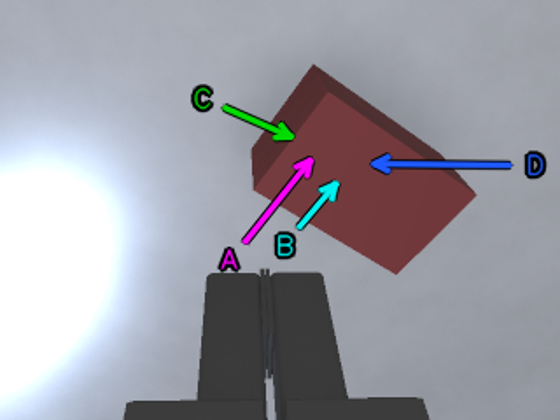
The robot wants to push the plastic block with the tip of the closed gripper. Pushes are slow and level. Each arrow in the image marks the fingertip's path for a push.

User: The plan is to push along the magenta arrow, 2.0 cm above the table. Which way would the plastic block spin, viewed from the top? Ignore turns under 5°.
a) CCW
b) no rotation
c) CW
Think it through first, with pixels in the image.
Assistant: The push goes from (245, 241) to (310, 160).
In the image, it goes mostly up.
The center of mass is at (355, 170). Projected to the push's height, it's at (352, 165).
The push's line passes left of the center of mass.
Pushing up, left of the center of mass, turns it clockwise.
Answer: c
